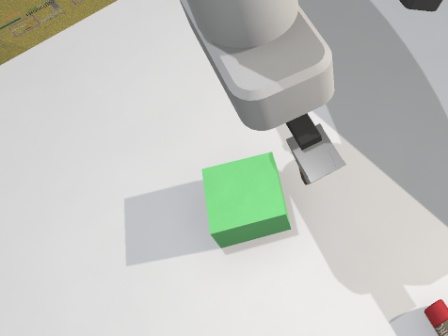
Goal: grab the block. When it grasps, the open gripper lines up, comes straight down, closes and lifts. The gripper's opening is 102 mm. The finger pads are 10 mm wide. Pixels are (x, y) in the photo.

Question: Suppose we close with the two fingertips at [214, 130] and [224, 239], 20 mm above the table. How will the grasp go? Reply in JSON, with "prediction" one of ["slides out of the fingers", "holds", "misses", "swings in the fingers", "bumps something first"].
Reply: {"prediction": "holds"}
